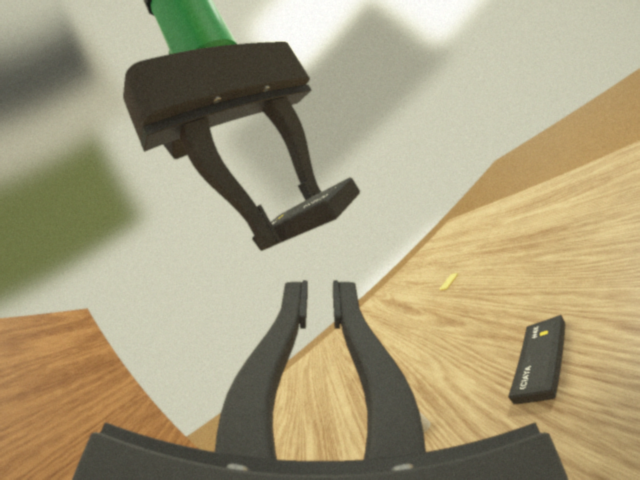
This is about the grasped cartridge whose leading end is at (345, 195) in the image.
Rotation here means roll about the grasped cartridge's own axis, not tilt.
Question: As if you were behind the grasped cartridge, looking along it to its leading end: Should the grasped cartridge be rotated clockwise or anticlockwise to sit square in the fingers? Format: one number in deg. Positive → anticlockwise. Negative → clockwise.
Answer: 6.9
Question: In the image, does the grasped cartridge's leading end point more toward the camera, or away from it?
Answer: Toward
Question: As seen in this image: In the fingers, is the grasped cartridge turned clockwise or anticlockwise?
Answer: Anticlockwise
